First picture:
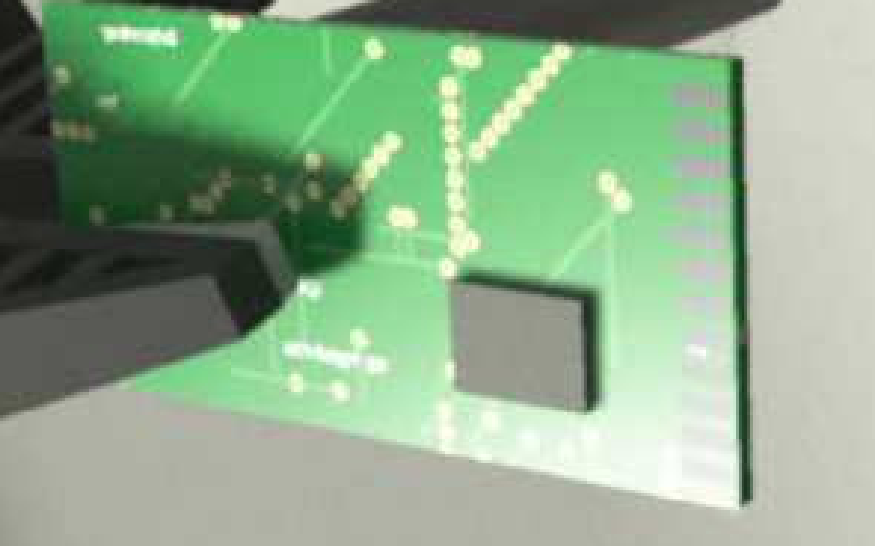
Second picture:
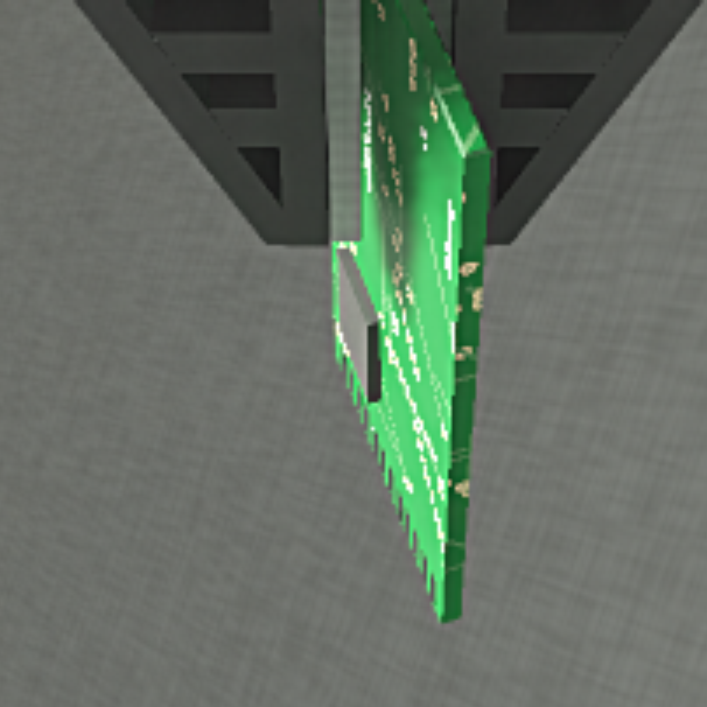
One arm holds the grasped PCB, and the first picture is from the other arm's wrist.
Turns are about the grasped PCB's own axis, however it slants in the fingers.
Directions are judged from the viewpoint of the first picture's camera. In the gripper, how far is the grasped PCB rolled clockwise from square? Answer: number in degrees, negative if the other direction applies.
19
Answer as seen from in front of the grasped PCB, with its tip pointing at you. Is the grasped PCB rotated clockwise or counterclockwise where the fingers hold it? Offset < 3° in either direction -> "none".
clockwise
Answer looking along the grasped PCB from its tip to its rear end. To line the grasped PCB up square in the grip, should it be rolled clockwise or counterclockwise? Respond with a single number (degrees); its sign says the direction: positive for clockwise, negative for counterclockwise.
-19
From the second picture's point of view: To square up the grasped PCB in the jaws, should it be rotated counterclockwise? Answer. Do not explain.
no
